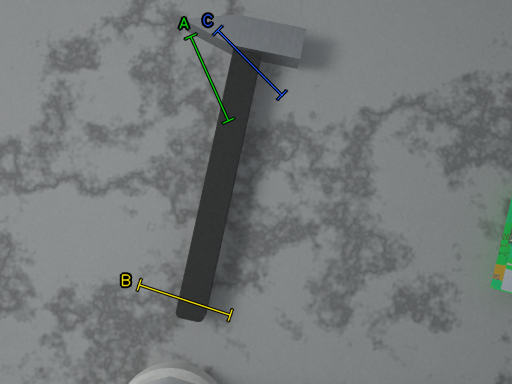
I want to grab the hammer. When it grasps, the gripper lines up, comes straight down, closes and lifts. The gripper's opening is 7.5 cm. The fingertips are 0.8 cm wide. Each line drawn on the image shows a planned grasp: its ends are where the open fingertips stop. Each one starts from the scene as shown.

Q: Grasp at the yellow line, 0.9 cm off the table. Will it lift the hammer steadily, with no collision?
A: No

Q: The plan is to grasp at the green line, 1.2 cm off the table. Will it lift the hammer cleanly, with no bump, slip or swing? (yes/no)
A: no

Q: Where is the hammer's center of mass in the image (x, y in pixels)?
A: [250, 57]
